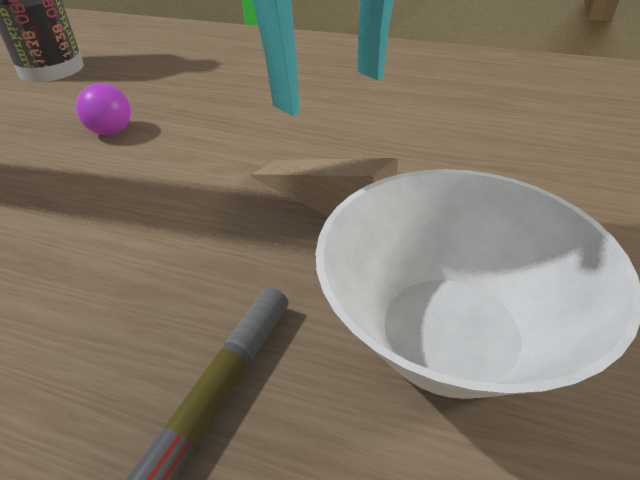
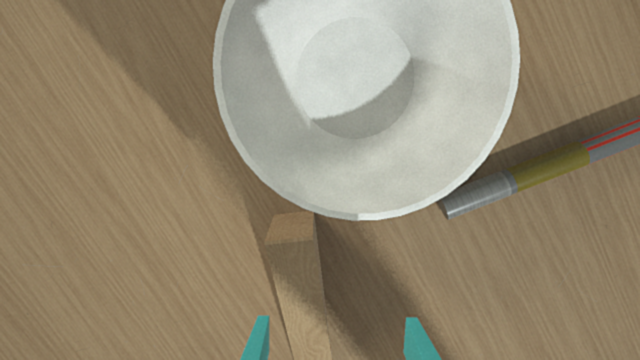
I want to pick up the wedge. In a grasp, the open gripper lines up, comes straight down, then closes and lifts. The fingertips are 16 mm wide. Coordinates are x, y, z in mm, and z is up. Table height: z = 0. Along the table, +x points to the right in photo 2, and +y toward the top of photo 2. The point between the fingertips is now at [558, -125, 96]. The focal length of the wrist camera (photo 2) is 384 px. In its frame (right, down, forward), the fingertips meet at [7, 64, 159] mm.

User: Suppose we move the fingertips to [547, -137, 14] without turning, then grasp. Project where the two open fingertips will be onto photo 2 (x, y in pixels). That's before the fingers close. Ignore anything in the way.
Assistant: [269, 273] and [358, 274]

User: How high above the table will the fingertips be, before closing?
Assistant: 14 mm

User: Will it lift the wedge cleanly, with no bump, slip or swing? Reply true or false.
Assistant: true

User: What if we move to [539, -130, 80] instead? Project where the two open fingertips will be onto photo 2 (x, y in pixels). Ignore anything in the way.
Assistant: [231, 321] and [354, 323]
